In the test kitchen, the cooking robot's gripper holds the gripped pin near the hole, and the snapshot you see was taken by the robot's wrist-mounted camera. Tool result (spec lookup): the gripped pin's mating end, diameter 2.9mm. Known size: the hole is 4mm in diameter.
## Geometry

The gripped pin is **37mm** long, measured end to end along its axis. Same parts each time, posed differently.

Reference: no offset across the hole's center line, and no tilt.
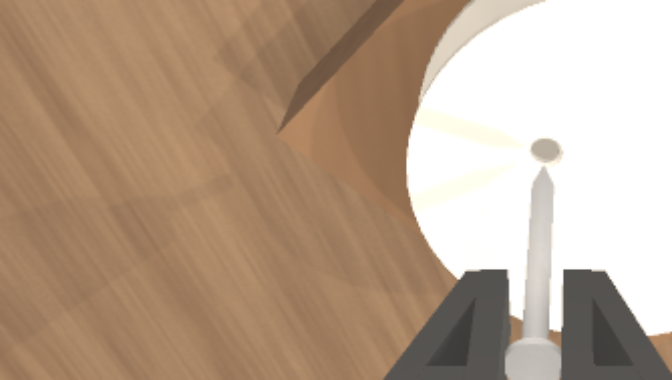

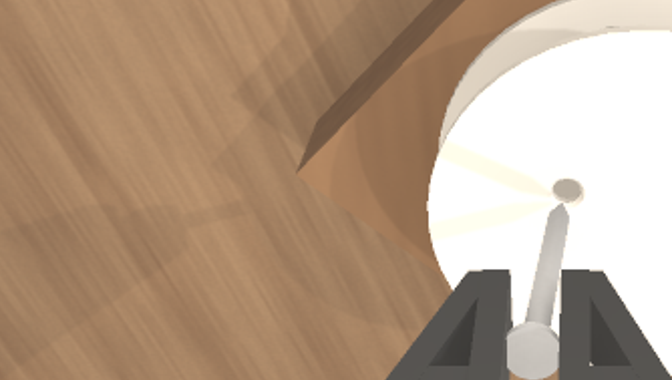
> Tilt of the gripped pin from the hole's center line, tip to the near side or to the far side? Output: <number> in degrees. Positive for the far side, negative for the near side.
10
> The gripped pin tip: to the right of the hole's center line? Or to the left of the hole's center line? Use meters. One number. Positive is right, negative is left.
-0.0006
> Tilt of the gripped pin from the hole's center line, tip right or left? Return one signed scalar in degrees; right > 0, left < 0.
4

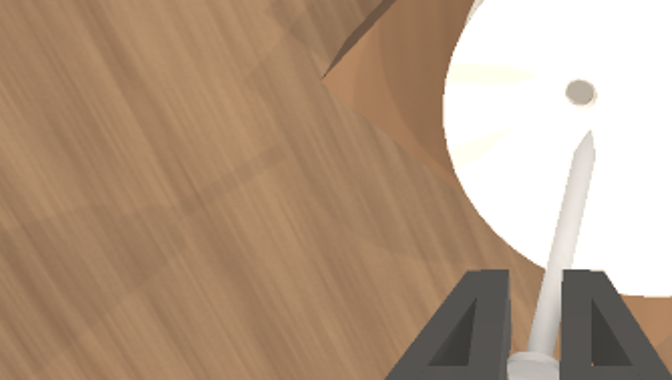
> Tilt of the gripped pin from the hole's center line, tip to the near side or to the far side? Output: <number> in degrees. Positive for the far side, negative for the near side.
-18
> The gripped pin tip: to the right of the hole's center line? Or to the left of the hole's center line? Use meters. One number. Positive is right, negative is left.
0.0021
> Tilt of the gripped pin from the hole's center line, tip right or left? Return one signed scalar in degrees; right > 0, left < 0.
4

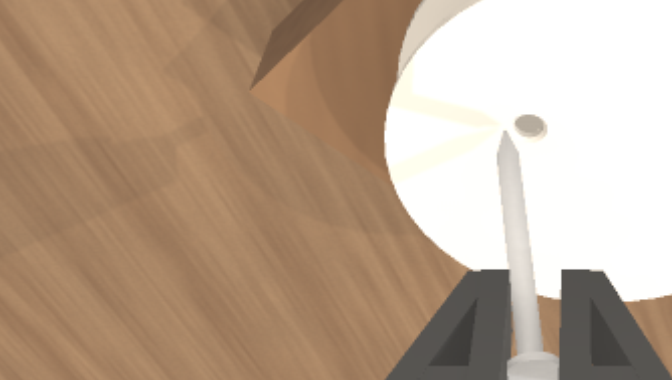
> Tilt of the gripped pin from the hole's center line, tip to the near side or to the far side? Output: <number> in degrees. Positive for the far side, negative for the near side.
-5
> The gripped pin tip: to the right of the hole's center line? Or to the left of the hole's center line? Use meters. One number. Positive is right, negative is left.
-0.0031
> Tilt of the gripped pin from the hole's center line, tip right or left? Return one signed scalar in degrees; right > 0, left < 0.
-8

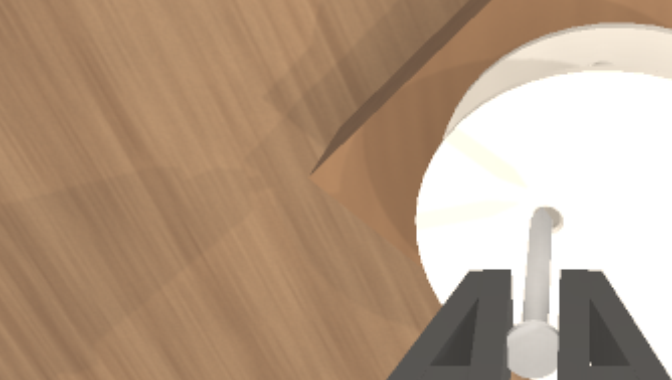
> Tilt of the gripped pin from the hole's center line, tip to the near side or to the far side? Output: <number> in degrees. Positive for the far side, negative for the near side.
14
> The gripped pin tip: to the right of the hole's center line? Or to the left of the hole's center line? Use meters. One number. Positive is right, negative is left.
-0.0010
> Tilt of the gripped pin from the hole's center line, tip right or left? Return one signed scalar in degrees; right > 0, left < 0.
-5

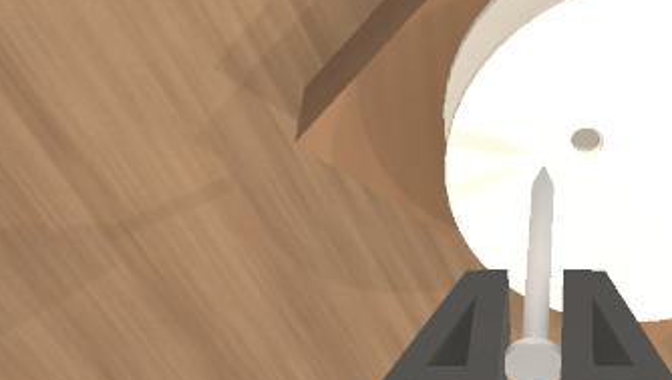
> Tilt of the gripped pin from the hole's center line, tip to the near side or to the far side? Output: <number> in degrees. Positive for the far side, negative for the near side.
2
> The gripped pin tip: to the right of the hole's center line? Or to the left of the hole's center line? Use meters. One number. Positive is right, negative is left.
-0.0062
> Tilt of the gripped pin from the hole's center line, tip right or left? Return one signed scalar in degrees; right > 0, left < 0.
7
